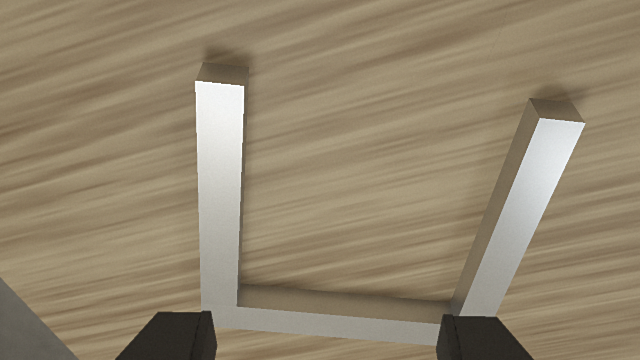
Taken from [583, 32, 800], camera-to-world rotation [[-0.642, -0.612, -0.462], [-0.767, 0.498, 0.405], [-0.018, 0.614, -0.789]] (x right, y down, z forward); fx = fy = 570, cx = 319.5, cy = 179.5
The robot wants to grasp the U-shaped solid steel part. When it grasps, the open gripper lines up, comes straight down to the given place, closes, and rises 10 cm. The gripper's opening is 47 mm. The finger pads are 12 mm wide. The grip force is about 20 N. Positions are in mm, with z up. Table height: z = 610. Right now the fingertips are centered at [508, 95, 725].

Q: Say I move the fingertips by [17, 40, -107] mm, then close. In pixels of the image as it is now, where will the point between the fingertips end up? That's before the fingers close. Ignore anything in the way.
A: [216, 113]

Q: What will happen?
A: It swings in the fingers, since they grip too far from its center of mass.
